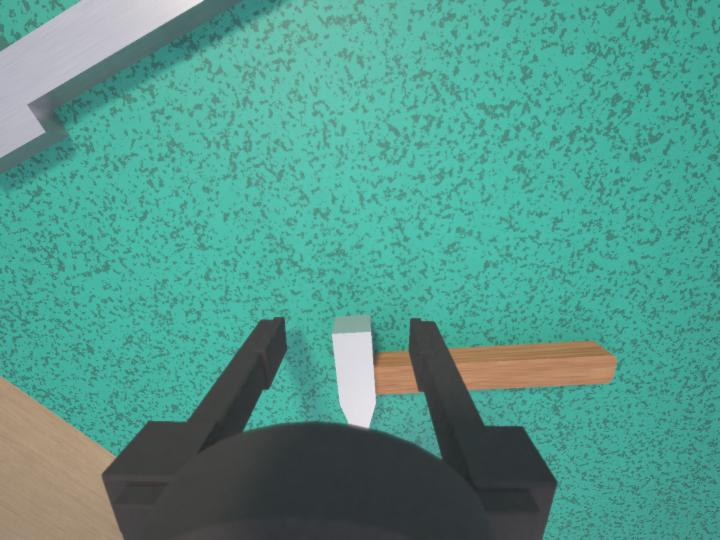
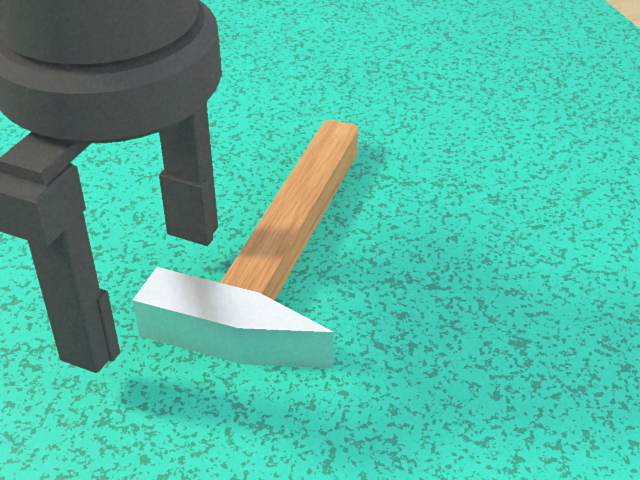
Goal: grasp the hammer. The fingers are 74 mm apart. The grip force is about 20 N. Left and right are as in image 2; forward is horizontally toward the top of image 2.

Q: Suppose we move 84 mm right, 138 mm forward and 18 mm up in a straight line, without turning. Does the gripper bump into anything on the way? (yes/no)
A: no
